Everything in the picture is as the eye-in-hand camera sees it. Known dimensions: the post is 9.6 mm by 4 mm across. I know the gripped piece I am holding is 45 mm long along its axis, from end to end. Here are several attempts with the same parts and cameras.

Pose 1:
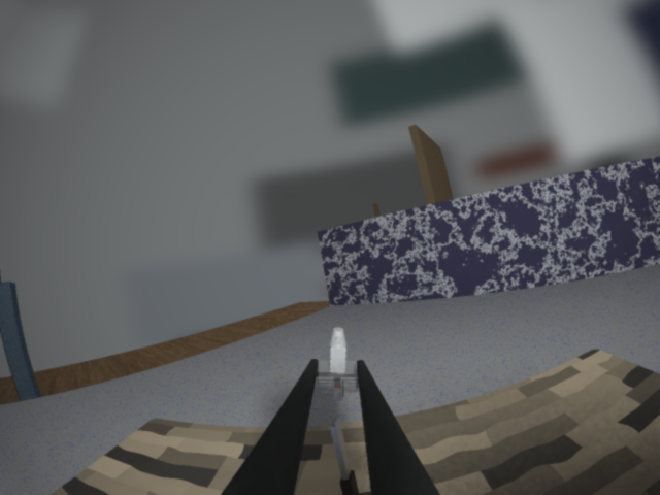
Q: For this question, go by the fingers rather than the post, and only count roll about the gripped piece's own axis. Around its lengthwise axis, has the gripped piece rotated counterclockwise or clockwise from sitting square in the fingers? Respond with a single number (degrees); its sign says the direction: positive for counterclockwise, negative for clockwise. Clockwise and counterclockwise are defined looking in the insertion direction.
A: 3
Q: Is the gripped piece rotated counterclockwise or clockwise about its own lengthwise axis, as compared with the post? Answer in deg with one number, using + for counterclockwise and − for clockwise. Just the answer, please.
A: 14
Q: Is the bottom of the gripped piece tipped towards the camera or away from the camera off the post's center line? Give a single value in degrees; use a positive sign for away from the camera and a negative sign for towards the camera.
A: 4
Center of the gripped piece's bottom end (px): (336, 395)
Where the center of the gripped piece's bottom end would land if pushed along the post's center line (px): (339, 409)

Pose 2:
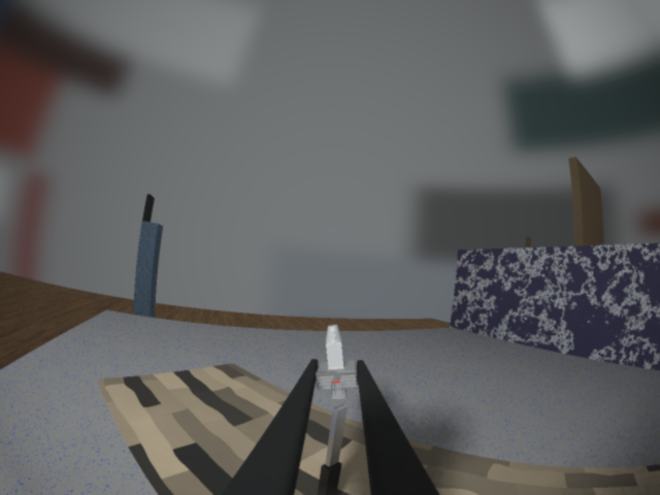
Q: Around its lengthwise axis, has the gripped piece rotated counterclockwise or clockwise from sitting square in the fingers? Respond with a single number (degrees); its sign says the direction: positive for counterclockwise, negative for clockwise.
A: -3
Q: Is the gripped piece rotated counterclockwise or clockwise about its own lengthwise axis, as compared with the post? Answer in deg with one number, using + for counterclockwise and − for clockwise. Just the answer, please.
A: 39
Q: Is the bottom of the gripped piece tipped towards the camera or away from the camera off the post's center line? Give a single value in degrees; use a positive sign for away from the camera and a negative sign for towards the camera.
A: -4
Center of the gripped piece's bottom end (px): (339, 395)
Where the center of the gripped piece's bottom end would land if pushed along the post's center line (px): (337, 406)
